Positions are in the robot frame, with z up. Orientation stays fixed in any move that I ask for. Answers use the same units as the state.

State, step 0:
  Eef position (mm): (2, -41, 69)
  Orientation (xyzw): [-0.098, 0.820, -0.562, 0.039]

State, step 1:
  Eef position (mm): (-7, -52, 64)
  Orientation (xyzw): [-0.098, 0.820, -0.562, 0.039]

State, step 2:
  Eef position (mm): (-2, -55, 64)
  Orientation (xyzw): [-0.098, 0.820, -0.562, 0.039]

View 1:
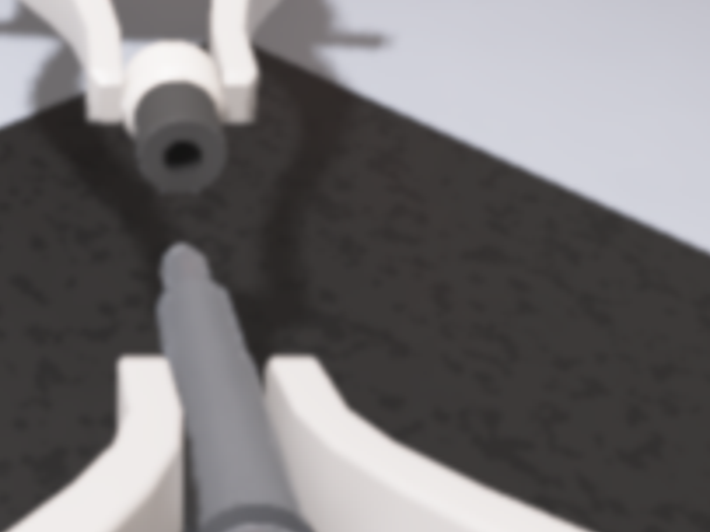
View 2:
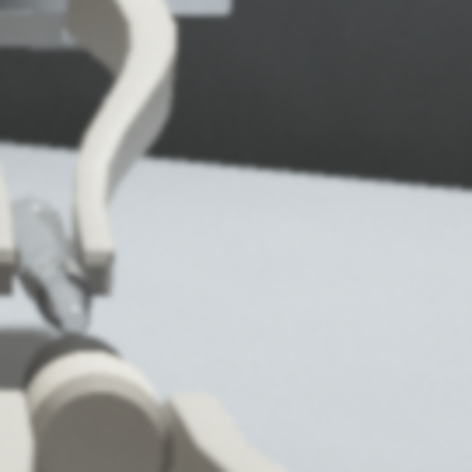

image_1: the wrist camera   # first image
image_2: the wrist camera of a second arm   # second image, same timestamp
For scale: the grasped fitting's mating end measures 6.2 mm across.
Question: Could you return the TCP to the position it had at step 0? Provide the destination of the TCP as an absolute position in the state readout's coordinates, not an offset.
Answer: (2, -41, 69)
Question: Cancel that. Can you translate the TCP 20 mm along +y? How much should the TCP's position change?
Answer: (0, 20, 0)
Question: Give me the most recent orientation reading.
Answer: [-0.098, 0.820, -0.562, 0.039]
